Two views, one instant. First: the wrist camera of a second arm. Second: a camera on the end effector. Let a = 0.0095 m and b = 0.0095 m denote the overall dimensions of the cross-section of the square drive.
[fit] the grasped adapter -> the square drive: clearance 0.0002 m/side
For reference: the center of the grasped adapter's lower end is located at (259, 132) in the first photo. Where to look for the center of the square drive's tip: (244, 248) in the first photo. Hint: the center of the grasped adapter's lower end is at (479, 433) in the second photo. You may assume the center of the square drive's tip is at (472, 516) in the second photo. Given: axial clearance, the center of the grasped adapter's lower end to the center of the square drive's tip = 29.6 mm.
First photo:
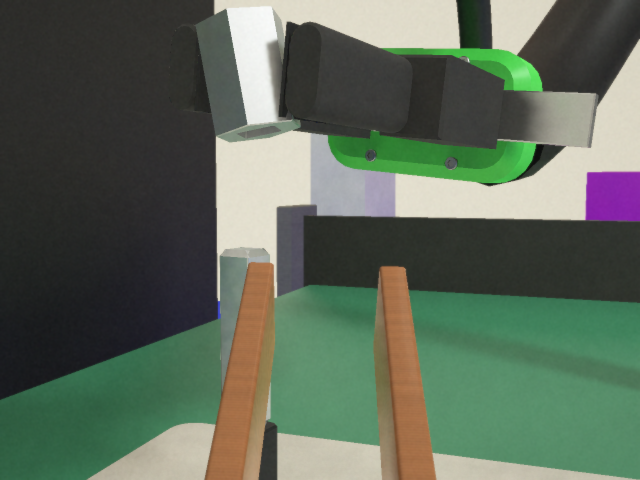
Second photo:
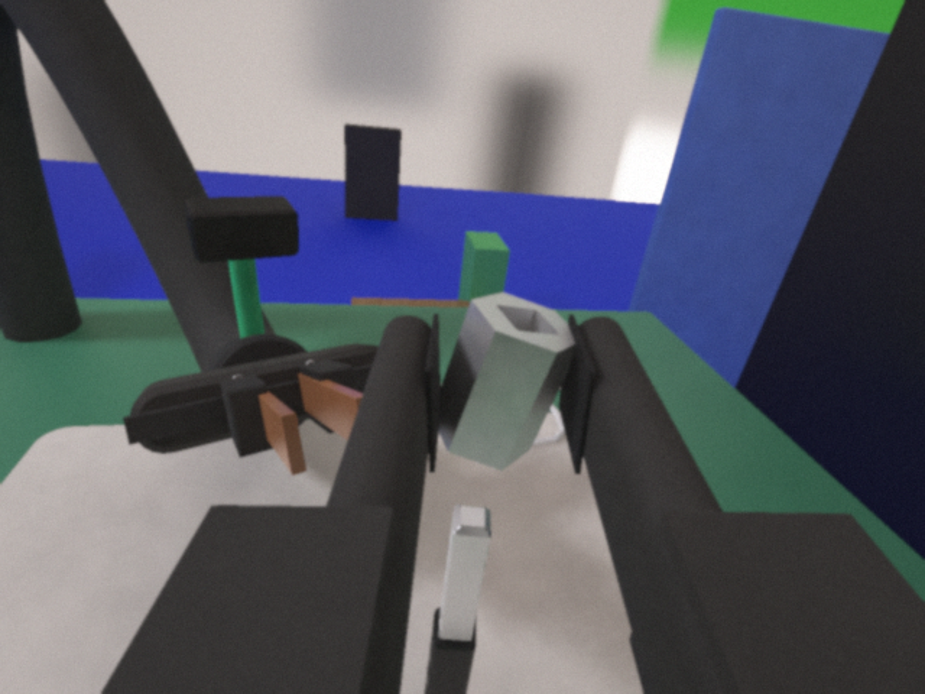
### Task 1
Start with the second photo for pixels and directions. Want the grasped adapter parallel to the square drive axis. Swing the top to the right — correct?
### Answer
no

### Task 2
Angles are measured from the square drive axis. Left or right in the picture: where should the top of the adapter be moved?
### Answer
Left

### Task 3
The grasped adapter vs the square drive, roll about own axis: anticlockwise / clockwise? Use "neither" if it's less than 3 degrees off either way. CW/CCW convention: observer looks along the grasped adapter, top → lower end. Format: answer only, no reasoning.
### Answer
anticlockwise

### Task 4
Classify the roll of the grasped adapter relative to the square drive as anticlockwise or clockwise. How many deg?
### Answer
anticlockwise, 23 degrees

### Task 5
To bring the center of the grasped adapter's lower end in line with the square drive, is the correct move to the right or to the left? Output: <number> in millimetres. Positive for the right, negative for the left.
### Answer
1.4

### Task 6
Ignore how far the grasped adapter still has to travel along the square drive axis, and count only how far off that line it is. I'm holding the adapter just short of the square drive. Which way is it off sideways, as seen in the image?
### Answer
Left.

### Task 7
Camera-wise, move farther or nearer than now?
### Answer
Farther

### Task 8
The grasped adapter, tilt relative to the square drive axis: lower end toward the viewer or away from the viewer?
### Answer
toward

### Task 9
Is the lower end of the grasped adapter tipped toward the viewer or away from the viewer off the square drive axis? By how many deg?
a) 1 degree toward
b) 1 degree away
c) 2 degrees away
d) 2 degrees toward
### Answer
d
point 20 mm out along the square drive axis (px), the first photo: (244, 169)
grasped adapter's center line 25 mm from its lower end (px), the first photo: (241, 36)
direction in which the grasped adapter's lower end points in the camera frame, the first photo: [0.18, 0.98, -0.01]
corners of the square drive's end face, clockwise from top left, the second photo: (457, 503), (487, 506), (488, 530), (457, 527)
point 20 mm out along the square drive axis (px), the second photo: (482, 455)
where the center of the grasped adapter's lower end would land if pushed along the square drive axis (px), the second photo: (465, 528)
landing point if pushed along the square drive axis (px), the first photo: (260, 247)

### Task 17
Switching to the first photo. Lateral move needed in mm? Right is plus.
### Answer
-3.9 mm

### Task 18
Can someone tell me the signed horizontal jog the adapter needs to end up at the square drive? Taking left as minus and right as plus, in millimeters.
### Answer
-3.9 mm
